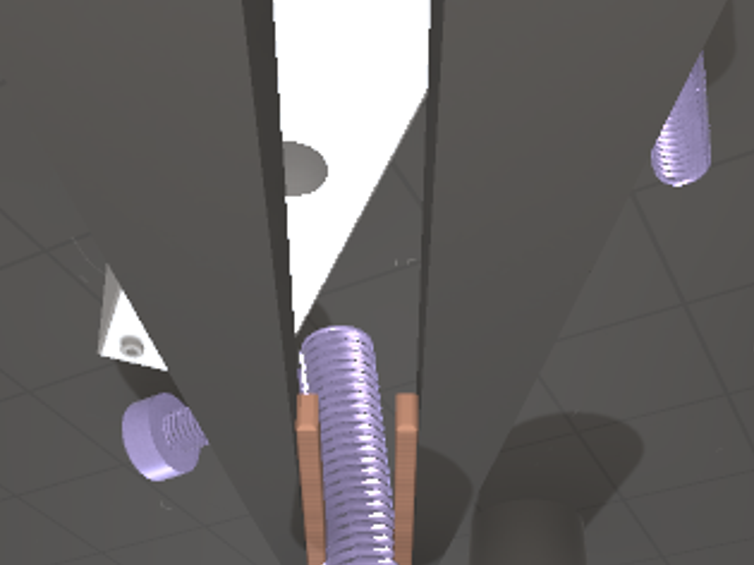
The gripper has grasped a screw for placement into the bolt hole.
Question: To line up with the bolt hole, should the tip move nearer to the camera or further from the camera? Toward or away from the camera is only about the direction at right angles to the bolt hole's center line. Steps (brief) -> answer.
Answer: Tip at (336, 347), bolt hole at (291, 169)
Gap along the axis ≈ 38.3 mm
Pushed straight in, it lands at (344, 123)
Its miss has a component of 49.5 px nearer to the camera
Scale that way ≈ 5.08 px/mm
Offset = 49.5 / 5.08 = 9.7 mm
So: Further
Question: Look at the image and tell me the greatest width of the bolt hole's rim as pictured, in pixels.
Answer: 75
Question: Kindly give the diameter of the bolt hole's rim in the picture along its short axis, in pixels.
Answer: 54
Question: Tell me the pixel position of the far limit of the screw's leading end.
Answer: (334, 369)
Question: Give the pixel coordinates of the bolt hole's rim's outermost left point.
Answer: (253, 167)
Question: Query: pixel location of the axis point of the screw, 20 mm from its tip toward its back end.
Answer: (350, 476)
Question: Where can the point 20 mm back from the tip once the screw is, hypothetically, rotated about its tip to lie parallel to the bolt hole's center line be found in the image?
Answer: (332, 478)
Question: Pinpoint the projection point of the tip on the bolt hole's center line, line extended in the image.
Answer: (279, 386)
